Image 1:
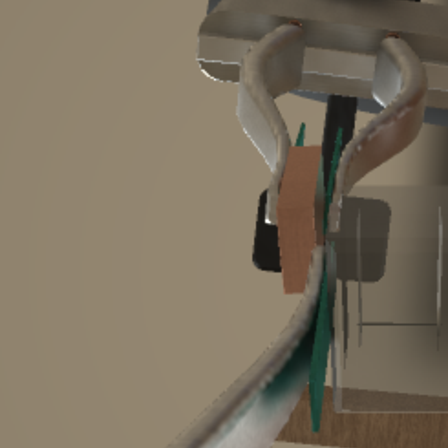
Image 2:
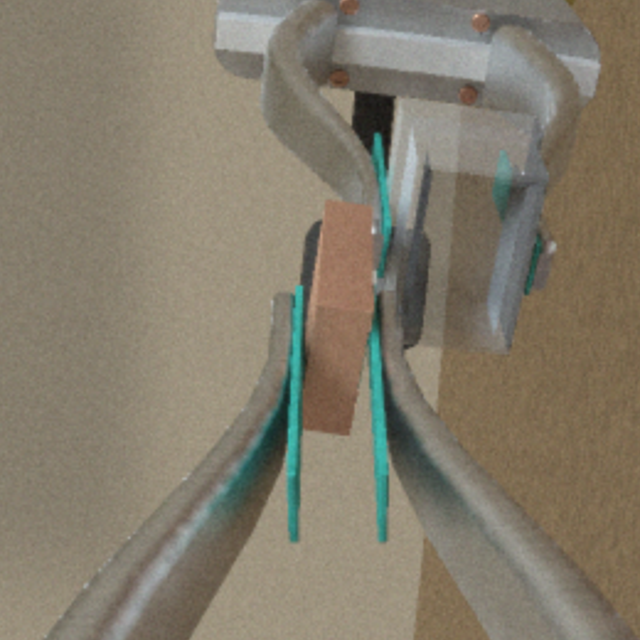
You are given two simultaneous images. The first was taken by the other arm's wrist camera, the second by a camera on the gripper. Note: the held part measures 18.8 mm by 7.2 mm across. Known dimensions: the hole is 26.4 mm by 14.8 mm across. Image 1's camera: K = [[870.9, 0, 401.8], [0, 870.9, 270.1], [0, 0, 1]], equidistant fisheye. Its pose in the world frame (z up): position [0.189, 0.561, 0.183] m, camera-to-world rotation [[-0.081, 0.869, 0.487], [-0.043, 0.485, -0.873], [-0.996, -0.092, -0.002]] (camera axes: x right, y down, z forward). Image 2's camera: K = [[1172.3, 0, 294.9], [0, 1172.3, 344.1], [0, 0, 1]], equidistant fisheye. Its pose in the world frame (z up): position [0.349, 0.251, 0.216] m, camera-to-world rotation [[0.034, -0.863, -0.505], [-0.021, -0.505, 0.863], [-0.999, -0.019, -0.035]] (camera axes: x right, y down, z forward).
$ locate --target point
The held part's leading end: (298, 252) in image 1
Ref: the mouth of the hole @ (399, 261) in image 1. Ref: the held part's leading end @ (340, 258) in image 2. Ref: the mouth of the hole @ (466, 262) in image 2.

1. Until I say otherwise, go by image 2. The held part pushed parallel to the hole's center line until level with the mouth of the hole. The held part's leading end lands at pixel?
(340, 252)
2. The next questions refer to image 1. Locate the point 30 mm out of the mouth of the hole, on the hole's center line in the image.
(399, 196)
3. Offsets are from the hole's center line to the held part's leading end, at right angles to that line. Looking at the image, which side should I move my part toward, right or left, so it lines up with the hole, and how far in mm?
Right, 19.7 mm
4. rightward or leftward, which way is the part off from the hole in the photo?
leftward
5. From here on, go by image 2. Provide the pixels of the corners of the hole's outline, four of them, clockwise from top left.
(433, 179), (528, 191), (495, 340), (406, 330)
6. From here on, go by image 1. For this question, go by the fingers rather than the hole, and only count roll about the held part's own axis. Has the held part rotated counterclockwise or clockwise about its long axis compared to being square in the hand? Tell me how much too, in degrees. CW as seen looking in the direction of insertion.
clockwise, 9.3 deg
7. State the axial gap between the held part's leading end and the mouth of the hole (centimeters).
0.22 cm
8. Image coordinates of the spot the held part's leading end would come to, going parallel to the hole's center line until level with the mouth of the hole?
(296, 257)
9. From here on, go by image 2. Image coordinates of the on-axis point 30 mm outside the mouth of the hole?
(488, 361)
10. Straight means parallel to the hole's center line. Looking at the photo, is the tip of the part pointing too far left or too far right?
It's pointing too far right.
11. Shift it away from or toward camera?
Away
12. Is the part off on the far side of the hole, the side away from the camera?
No
